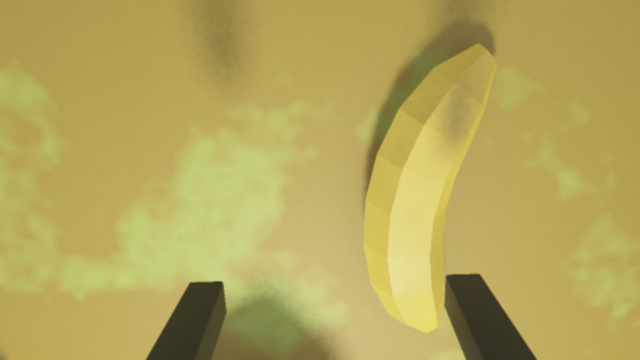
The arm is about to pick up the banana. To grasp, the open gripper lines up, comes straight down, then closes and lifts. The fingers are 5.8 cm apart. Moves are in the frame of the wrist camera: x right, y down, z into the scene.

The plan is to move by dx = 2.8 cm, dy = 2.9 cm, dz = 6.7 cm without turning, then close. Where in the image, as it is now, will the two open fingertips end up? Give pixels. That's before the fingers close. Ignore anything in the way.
[327, 330] and [473, 327]

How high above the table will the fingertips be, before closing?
0.6 cm

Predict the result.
It slips out of the fingers as they lift.

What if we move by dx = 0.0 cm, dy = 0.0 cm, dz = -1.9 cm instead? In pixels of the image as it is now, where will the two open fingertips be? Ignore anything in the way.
[208, 317] and [466, 310]

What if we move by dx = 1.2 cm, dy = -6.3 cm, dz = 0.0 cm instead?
[268, 60] and [488, 52]

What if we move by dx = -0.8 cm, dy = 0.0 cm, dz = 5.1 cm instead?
[228, 264] and [386, 260]

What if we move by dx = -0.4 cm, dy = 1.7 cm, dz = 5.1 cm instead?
[240, 311] and [398, 306]
